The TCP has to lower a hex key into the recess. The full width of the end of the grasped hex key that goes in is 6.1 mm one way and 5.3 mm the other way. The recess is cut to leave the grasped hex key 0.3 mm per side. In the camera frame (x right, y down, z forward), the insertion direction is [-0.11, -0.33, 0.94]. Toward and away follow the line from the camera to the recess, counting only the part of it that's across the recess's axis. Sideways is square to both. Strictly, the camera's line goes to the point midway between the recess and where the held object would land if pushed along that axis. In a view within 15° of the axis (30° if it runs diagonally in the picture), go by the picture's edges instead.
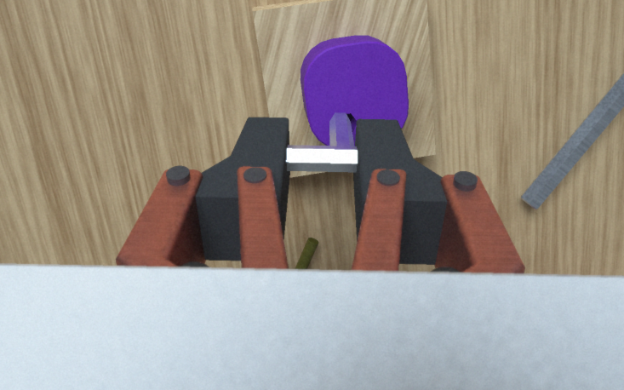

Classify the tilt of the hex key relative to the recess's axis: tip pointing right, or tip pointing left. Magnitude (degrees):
Right, 5°
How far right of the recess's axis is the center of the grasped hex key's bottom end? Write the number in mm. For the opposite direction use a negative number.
-1.2
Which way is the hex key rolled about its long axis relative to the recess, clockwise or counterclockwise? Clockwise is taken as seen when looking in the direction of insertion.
Clockwise
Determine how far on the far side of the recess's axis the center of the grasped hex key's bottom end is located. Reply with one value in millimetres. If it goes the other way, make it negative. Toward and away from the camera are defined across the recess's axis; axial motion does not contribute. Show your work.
Tip at (340, 121), recess at (346, 123)
Gap along the axis ≈ 1.9 mm
Pushed straight in, it lands at (339, 119)
Its miss has a component of 7.1 px towards the camera
Scale that way ≈ 3.23 px/mm
Offset = 7.1 / 3.23 = 2.2 mm
So: -2.2
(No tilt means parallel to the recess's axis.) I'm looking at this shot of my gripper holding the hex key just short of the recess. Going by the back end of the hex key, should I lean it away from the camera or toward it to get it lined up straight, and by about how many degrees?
Away from the camera, 5°
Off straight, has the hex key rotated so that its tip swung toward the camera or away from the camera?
Away from the camera
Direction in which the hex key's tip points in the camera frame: [0.02, -0.29, 0.96]
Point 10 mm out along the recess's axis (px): (351, 133)
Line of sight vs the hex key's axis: 14°
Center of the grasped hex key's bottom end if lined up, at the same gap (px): (347, 125)
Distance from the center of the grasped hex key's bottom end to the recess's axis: 2.5 mm
